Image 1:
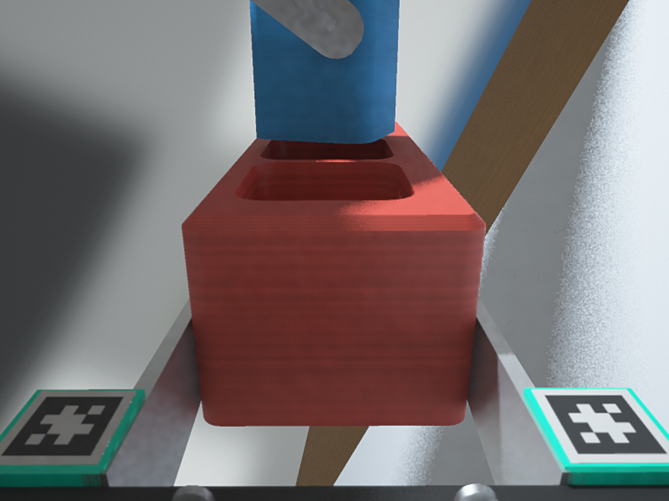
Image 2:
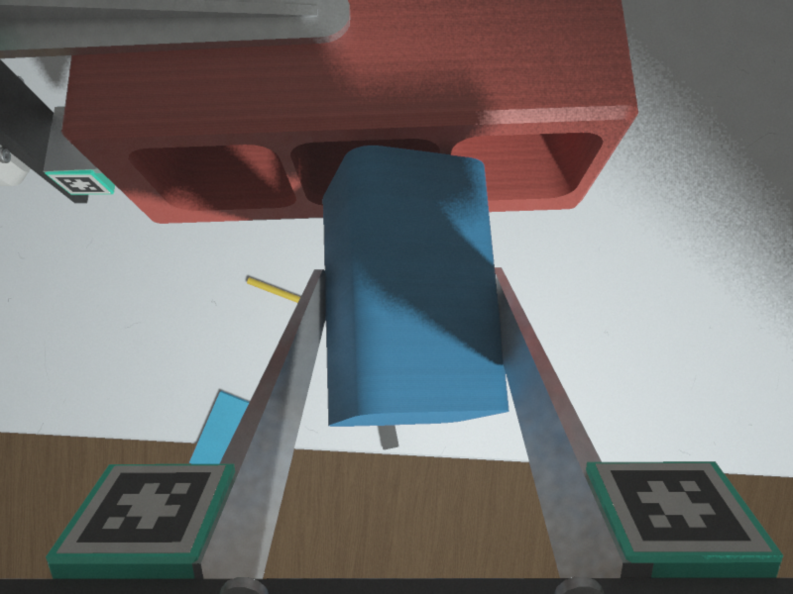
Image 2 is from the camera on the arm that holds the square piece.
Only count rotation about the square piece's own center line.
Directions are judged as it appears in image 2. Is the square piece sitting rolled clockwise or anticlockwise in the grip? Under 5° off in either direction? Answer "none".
Clockwise
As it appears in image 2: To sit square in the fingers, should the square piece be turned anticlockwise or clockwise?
Anticlockwise
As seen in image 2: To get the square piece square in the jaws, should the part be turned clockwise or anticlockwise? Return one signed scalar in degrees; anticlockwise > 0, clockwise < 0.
20
